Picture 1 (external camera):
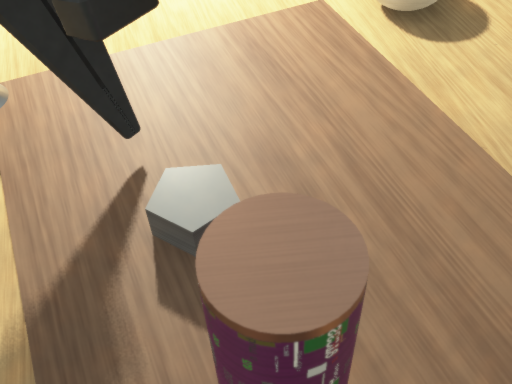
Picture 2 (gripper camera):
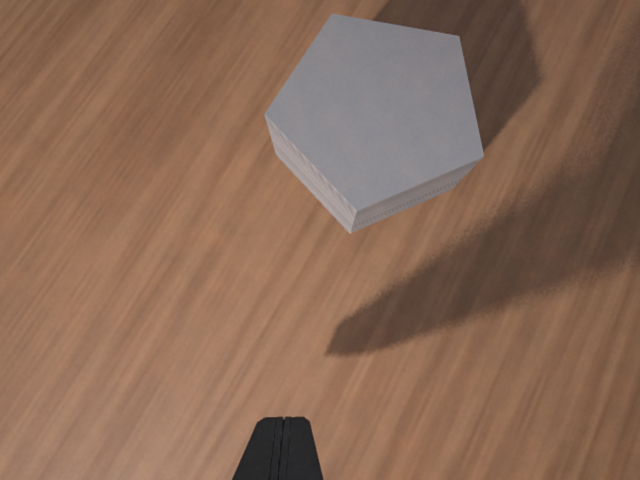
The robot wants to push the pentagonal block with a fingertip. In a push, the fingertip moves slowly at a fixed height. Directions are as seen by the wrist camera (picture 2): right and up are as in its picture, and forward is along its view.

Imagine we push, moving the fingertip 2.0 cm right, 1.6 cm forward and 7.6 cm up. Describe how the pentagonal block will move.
It slides along with almost no turn.
